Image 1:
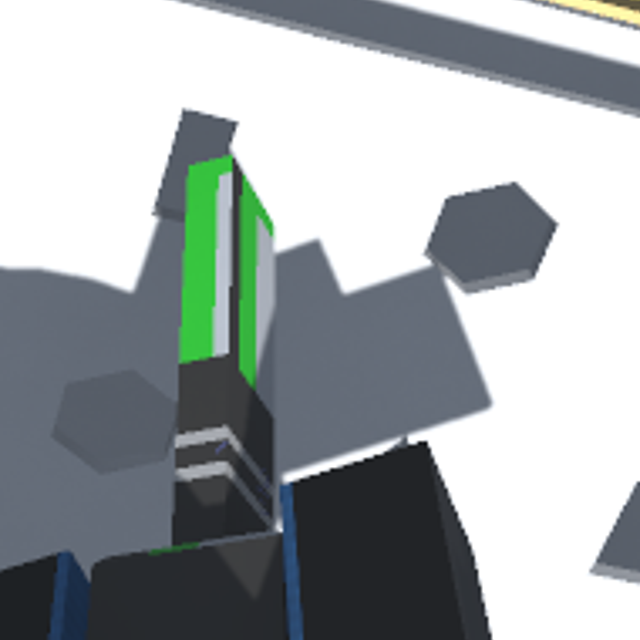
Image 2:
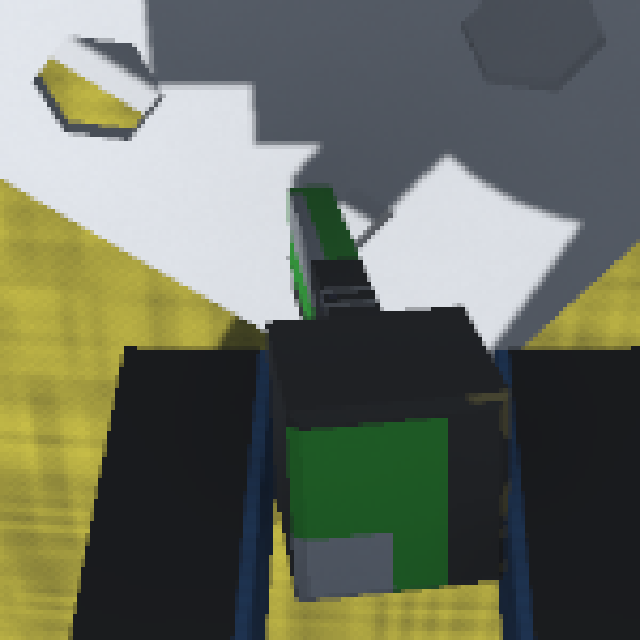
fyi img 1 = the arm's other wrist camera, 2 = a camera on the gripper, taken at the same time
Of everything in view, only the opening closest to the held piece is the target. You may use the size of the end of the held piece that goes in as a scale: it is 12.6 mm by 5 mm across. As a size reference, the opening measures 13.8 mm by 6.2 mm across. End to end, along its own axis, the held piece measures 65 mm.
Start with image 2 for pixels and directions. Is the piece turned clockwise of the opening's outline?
No.

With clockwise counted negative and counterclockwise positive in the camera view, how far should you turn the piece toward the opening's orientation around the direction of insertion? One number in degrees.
-37°

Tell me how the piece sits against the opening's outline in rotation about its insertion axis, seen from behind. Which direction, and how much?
Counterclockwise, 37 degrees

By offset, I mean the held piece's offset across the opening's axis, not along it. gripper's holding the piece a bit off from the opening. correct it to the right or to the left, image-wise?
to the right

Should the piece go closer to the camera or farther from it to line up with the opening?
Farther

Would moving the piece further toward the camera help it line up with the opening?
No

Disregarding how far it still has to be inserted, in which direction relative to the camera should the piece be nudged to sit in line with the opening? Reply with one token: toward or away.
away

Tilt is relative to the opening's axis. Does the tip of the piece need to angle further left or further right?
Further right

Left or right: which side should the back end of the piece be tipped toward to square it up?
Left

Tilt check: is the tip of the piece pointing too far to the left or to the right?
left

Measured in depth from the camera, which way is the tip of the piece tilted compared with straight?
Away from the camera

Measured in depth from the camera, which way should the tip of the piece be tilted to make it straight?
Toward the camera

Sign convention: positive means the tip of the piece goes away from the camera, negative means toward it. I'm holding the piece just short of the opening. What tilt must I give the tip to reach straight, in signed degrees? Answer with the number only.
-20
